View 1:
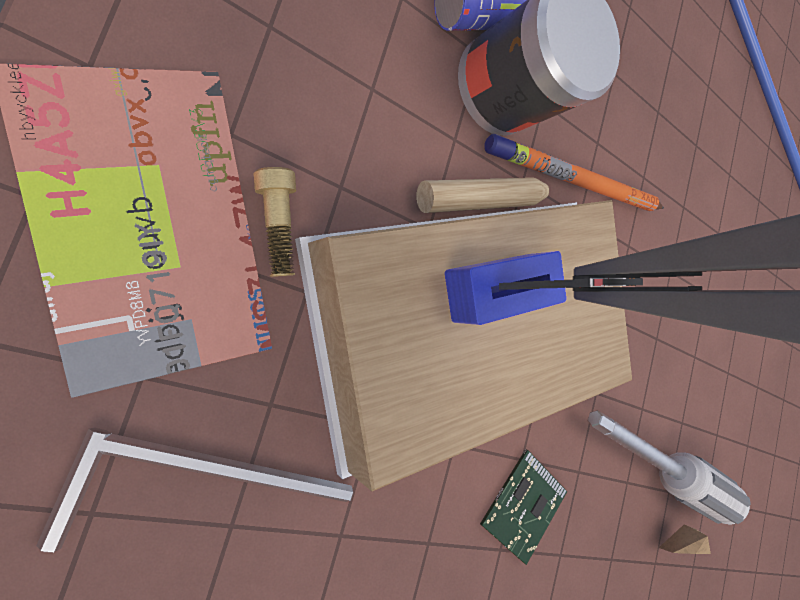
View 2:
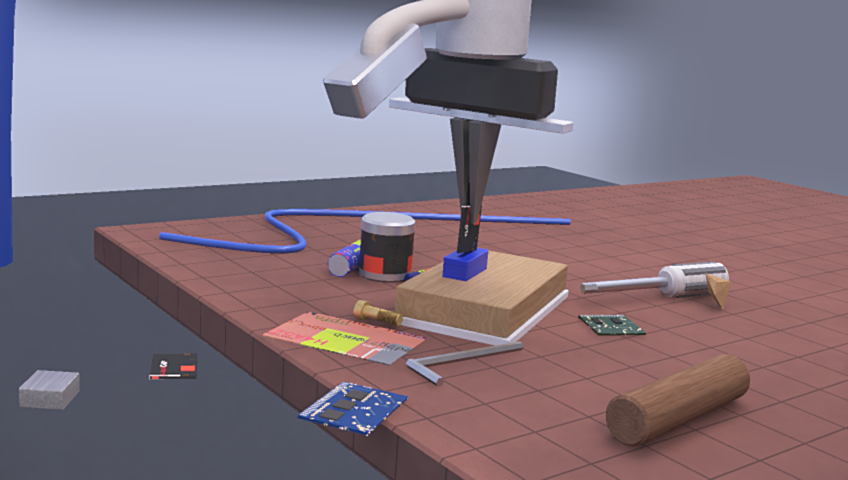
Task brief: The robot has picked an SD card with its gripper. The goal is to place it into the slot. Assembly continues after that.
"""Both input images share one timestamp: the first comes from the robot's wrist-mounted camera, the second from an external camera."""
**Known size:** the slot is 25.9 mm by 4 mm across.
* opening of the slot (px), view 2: (466, 253)
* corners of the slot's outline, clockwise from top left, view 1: (490, 286), (549, 273), (551, 285), (492, 299)
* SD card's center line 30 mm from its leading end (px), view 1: (611, 282)
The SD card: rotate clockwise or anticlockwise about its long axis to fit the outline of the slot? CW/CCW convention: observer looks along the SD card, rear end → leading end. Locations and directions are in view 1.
anticlockwise
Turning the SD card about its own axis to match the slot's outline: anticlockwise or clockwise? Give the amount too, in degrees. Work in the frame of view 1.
anticlockwise, 9 degrees
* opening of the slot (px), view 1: (522, 286)
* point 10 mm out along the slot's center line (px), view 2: (467, 239)
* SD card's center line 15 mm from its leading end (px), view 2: (469, 230)
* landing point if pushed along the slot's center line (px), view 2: (466, 253)
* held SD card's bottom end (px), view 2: (466, 251)
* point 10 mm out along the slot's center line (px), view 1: (545, 285)
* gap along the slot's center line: 1.1 mm
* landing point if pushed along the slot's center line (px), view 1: (522, 285)
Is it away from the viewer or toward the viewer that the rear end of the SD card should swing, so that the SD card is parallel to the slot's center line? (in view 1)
toward
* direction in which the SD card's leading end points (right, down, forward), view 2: [-0.10, 0.98, 0.16]
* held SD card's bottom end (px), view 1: (525, 285)
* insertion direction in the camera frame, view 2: [-0.07, 0.97, 0.24]
